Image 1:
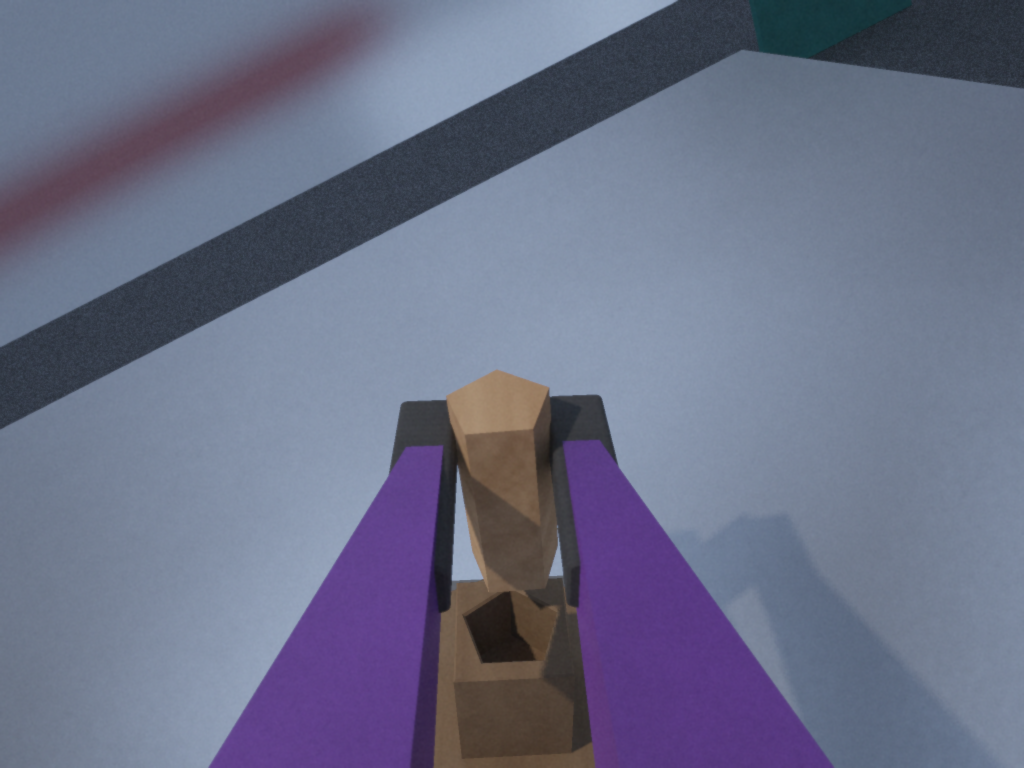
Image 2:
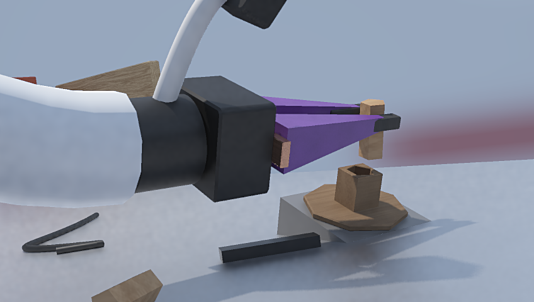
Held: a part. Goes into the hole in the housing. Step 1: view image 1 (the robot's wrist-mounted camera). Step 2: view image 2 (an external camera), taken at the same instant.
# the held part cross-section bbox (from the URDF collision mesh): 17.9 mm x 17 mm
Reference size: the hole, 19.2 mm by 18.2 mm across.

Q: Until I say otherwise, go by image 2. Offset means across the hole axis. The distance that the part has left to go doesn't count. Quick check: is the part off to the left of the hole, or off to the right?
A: It's off to the right.
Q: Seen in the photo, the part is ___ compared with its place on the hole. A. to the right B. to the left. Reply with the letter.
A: A
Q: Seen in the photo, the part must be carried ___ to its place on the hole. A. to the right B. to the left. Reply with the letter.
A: B
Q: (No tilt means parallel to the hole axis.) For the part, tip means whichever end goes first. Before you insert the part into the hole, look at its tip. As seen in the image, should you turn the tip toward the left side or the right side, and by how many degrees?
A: The left side, 5 degrees
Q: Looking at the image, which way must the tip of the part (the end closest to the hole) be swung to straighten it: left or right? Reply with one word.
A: left
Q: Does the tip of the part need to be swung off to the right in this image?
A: No.
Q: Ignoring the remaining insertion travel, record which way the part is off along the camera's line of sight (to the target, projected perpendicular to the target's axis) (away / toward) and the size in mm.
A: Away, 4.2 mm
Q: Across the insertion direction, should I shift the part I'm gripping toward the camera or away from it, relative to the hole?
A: I should shift it toward the camera.
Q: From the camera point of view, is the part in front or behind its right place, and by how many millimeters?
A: Behind, 4.2 mm
